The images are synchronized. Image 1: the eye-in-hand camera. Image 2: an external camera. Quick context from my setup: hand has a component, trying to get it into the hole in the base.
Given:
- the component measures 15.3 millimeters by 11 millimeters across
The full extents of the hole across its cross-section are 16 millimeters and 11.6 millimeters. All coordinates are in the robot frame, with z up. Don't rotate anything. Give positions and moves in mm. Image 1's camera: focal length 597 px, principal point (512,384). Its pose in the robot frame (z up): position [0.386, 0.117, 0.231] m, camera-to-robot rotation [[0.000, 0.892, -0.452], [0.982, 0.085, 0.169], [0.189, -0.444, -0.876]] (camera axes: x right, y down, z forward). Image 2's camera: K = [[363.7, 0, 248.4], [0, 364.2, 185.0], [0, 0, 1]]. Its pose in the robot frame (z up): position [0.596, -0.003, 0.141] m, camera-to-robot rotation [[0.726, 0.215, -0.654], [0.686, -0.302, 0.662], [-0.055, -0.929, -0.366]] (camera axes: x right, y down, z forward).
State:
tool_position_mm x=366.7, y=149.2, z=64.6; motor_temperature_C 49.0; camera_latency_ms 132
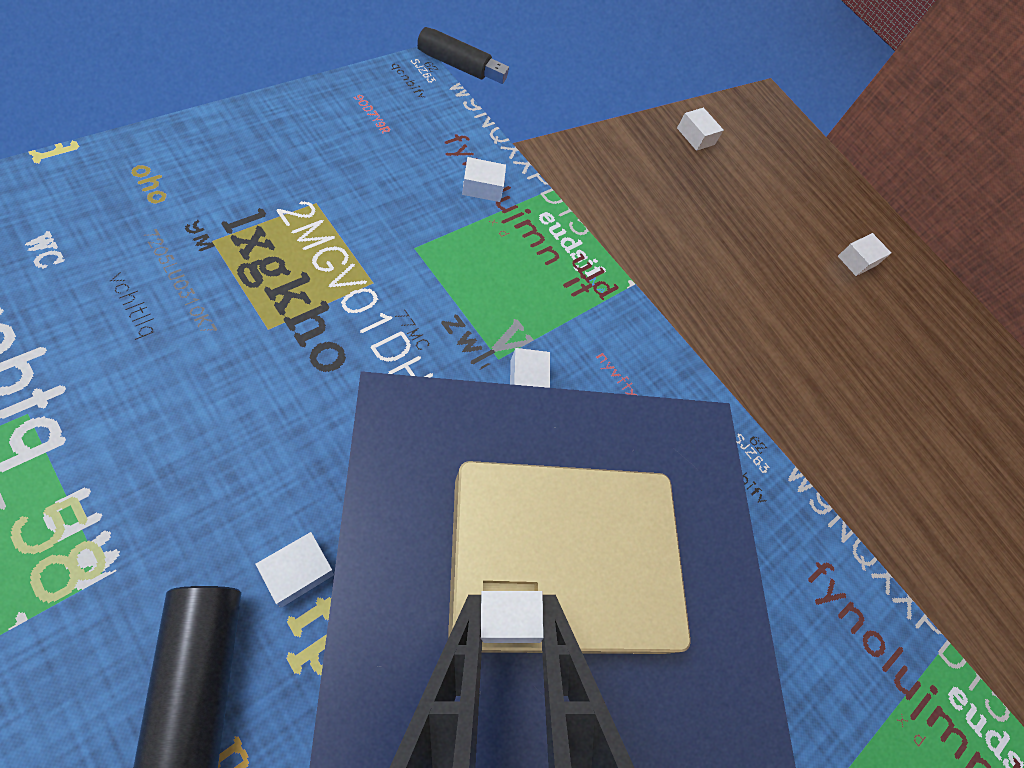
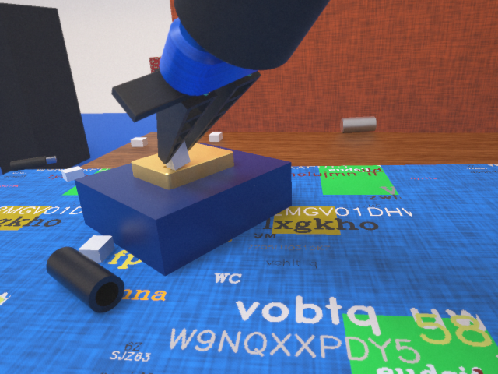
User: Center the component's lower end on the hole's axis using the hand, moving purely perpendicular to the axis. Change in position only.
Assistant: x=-5.1, y=-0.1, z=0.0
